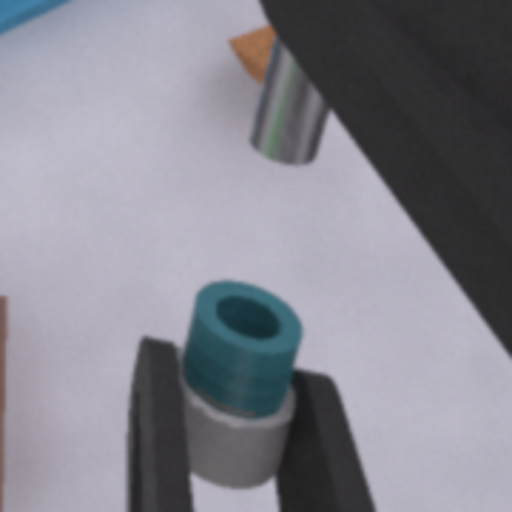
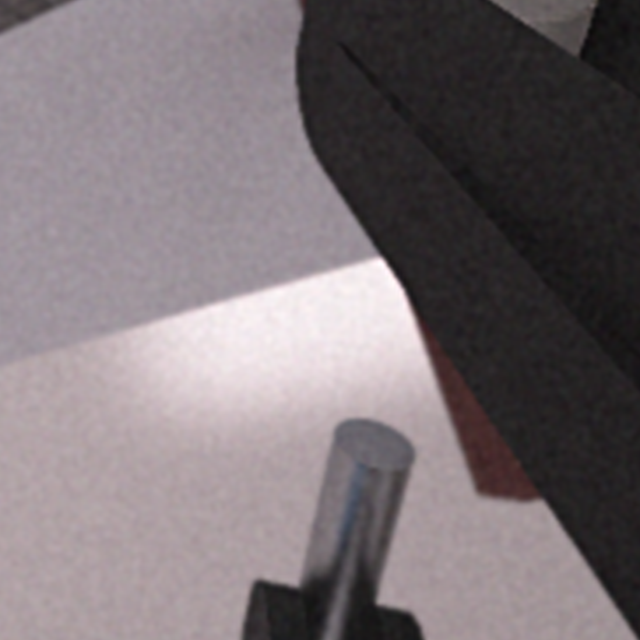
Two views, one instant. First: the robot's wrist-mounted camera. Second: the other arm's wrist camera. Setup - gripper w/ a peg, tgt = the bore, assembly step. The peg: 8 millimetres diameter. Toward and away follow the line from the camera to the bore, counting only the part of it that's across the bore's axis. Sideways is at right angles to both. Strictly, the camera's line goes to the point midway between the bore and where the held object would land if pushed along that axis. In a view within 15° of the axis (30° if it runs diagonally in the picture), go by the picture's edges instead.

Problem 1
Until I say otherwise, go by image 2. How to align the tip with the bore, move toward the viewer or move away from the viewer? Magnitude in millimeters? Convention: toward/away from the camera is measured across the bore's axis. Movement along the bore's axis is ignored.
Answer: 1.2 mm away
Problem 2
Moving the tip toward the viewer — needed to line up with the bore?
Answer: no
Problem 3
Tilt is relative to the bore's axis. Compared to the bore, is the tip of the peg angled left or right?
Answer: Left.
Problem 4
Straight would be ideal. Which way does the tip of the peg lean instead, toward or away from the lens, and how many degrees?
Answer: Away from the lens, 4°
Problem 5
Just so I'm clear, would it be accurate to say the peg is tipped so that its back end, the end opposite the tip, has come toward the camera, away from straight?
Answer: Yes
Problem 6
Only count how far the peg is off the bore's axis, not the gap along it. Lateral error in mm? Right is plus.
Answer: 2.8 mm
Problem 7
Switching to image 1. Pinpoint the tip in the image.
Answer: (282, 145)
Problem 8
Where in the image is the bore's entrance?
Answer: (248, 315)
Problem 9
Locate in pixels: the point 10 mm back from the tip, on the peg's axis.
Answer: (300, 80)
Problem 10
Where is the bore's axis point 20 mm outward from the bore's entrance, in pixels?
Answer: (277, 197)
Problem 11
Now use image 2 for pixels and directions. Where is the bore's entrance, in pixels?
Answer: (416, 200)
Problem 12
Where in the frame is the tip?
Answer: (374, 443)
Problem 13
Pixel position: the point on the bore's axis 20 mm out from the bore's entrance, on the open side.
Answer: (368, 358)
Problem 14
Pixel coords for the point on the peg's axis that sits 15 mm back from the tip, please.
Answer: (347, 550)
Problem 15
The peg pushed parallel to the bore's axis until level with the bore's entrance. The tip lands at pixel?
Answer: (446, 215)
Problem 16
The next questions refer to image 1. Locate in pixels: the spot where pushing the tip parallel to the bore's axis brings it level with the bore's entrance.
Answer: (237, 325)
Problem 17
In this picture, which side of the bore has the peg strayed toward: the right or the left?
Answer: It has strayed toward the left.
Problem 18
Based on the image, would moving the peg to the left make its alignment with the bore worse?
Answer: Yes
